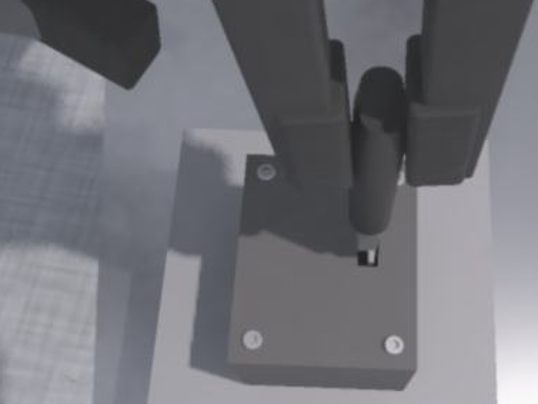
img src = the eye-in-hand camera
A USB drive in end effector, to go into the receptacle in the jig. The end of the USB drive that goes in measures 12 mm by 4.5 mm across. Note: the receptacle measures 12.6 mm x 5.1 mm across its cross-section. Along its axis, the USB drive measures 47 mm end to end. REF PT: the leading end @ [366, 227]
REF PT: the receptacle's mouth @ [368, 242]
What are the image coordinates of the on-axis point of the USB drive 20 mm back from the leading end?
[371, 183]
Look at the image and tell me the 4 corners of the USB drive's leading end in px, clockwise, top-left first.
[356, 203], [375, 203], [376, 251], [356, 251]
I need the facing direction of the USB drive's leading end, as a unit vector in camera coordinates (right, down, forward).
[-0.02, 0.31, 0.95]
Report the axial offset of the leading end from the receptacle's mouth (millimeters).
8.1 mm
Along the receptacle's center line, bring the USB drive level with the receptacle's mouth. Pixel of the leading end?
[364, 241]
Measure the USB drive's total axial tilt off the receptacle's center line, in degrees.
1°
